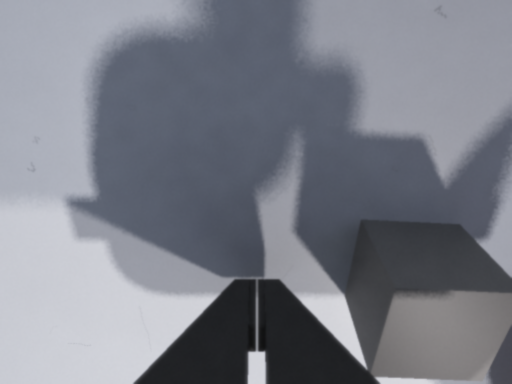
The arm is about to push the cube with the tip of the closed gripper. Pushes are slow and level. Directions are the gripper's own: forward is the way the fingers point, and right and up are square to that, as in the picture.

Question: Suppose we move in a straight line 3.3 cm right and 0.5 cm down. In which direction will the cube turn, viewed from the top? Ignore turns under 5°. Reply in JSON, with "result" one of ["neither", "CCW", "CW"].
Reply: {"result": "CCW"}

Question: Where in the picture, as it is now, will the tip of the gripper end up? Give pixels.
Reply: [365, 303]

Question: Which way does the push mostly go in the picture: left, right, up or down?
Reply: right

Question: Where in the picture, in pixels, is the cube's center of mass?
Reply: [417, 295]
